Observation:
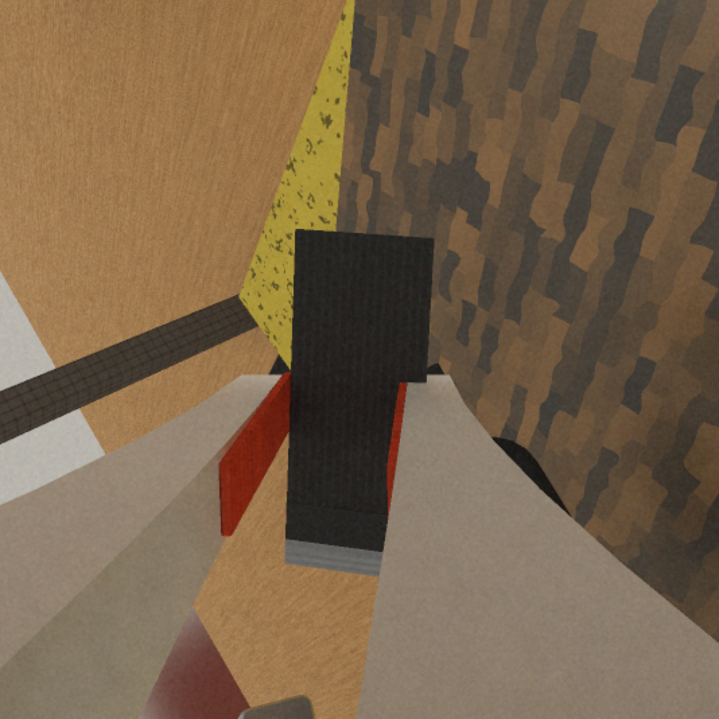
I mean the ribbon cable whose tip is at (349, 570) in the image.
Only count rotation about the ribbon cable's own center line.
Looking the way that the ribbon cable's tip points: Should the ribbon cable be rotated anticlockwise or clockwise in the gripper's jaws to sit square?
anticlockwise
